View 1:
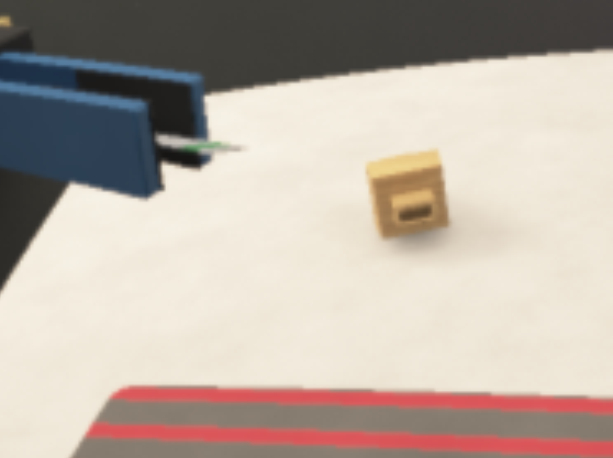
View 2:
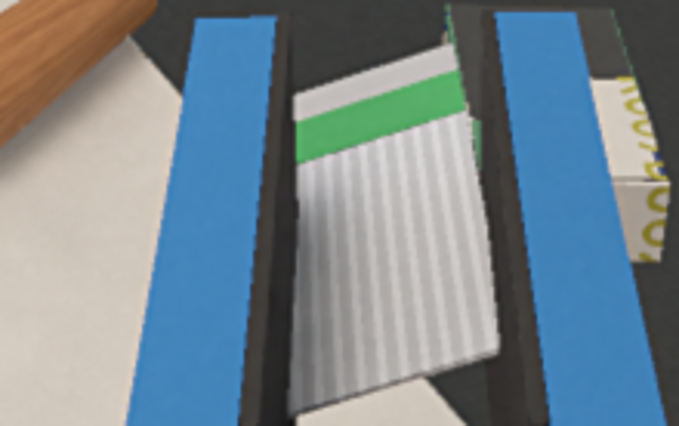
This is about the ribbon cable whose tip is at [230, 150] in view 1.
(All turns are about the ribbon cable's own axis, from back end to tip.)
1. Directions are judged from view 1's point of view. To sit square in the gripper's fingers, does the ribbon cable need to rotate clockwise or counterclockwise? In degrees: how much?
18° counterclockwise

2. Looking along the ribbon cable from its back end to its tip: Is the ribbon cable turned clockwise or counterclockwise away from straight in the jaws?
Counterclockwise

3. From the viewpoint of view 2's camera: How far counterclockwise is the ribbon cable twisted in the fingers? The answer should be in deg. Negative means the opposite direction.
18

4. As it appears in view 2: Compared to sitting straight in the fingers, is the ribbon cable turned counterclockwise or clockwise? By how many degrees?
18° counterclockwise
